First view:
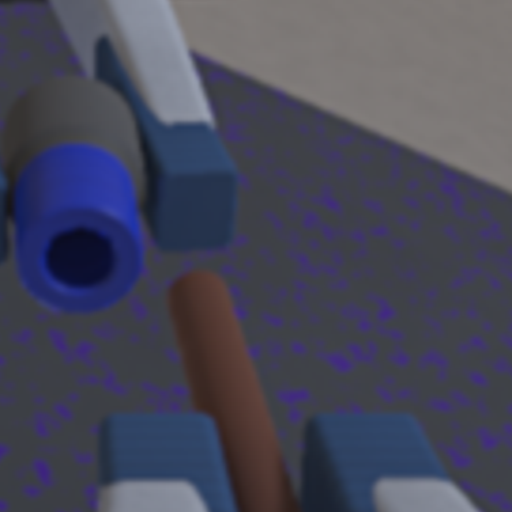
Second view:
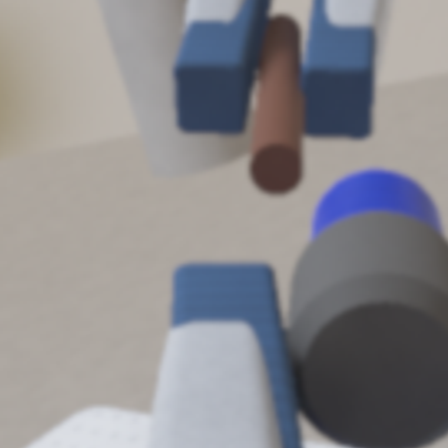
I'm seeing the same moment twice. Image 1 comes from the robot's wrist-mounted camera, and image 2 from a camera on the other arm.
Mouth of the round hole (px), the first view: [80, 261]
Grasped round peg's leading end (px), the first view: [196, 297]
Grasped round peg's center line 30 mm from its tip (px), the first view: [255, 495]
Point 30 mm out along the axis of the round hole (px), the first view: [95, 441]
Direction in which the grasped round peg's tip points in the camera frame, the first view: [-0.14, -0.49, 0.86]
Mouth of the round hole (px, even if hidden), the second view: [376, 229]
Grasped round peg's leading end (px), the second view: [276, 169]
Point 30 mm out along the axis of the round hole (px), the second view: [372, 136]
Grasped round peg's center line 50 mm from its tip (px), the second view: [281, 50]
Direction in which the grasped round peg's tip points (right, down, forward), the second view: [-0.03, 0.30, -0.95]
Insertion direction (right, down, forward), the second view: [-0.07, 0.28, -0.96]
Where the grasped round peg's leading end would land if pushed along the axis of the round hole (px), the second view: [270, 205]
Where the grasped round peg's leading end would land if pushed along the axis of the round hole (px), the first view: [185, 241]

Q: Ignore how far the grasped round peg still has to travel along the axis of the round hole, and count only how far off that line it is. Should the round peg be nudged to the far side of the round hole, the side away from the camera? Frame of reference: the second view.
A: Yes

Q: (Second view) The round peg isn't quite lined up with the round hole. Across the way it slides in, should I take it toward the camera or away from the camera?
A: away

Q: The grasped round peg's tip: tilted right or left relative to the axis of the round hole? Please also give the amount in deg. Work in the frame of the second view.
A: Right, 2.4°

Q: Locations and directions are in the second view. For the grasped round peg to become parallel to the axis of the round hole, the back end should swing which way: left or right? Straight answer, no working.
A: Right

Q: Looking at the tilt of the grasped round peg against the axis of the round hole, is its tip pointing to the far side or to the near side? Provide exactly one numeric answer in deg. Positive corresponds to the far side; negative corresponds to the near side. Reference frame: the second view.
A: 0.7
